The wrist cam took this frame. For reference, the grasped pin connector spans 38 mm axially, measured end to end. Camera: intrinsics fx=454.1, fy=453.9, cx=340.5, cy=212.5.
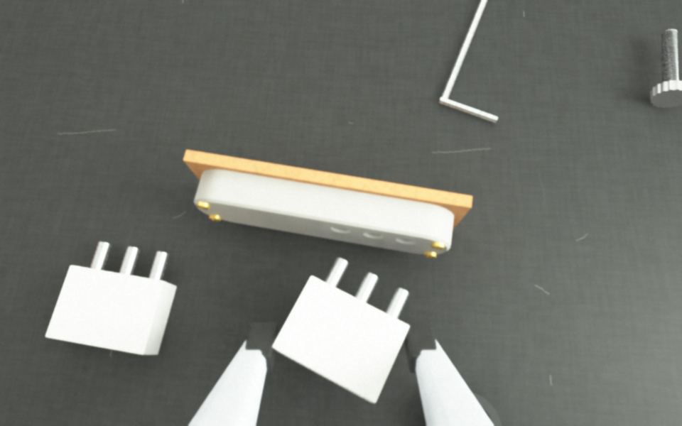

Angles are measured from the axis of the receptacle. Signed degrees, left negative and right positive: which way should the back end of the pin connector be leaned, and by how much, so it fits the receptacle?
+17°
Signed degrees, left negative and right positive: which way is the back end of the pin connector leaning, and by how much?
-17°
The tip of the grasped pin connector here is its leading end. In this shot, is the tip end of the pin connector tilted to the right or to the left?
It's tilted to the right.
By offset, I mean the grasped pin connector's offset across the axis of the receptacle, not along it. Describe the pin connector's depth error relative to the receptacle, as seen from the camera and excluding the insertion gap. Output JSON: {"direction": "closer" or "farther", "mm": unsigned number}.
{"direction": "farther", "mm": 3.4}
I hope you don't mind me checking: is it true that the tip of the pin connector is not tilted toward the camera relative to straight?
Yes
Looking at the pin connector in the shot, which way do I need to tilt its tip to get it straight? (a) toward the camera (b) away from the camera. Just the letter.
a
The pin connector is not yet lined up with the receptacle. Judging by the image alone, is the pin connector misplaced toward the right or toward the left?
Toward the right
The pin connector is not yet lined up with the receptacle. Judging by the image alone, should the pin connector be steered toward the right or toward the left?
Toward the left
